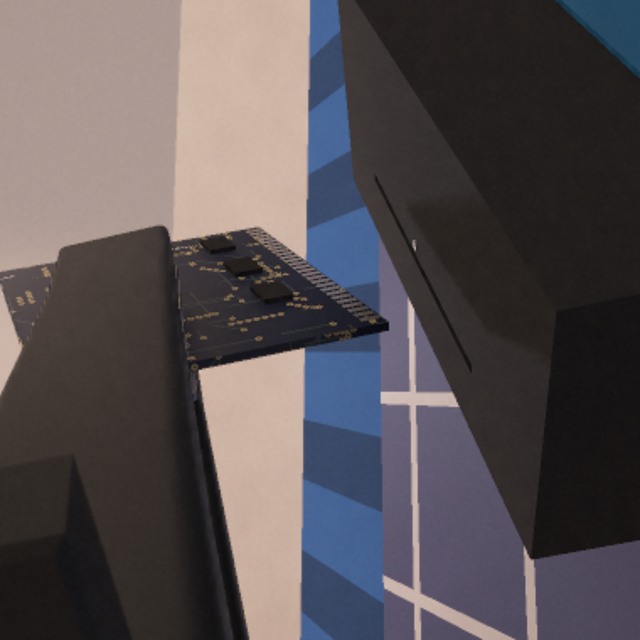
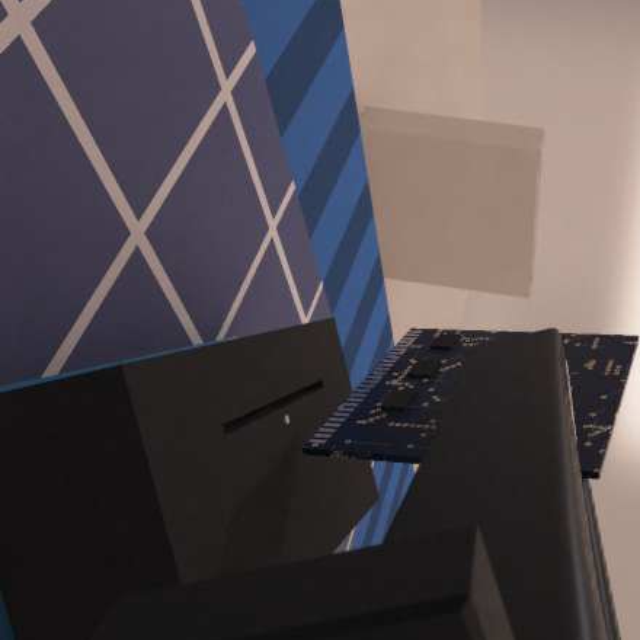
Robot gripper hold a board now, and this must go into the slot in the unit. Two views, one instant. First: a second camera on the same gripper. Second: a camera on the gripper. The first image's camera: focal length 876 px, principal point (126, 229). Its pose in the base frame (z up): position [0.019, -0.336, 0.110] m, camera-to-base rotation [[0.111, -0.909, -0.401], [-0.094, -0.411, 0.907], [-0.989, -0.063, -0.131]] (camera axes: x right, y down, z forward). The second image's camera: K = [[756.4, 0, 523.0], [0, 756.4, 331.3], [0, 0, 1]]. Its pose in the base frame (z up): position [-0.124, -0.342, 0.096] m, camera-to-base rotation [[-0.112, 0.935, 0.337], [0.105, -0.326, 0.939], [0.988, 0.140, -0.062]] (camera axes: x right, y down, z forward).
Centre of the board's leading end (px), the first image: (315, 270)
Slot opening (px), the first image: (416, 260)
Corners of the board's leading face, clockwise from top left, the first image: (261, 227), (387, 319), (387, 328), (261, 234)
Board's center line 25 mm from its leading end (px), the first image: (191, 293)
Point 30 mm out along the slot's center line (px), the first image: (259, 294)
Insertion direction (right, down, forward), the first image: [0.97, -0.22, -0.09]
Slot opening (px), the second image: (281, 402)
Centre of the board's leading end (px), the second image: (364, 382)
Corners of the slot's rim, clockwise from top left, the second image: (222, 424), (321, 379), (323, 387), (225, 435)
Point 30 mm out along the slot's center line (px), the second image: (409, 374)
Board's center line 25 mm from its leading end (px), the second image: (468, 388)
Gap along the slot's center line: 18.5 mm
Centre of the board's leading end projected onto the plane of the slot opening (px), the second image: (286, 400)
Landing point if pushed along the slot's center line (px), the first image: (411, 249)
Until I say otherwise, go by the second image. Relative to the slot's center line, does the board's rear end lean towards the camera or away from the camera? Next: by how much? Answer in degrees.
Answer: 11° towards
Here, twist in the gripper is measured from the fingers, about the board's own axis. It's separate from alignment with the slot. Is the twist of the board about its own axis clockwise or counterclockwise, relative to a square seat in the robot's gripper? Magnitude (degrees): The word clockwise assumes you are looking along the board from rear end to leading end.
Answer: 1° counterclockwise
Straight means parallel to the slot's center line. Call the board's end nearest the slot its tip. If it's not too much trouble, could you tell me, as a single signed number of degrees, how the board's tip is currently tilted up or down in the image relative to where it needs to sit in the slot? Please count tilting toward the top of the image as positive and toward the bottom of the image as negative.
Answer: +14°
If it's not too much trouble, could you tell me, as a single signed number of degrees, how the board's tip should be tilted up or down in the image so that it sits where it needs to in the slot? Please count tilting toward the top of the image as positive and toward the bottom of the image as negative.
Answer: -14°
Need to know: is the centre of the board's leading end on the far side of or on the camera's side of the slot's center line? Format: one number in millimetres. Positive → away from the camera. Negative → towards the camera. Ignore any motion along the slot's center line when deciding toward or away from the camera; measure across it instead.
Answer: 3.1
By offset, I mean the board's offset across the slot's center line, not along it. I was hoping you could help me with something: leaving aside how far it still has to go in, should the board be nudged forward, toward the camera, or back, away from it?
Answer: forward
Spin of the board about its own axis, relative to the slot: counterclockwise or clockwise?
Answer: Counterclockwise
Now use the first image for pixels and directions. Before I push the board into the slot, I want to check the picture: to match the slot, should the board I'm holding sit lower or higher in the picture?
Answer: lower
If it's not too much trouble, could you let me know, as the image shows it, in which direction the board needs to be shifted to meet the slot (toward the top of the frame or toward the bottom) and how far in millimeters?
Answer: Toward the bottom of the frame, 2.1 mm
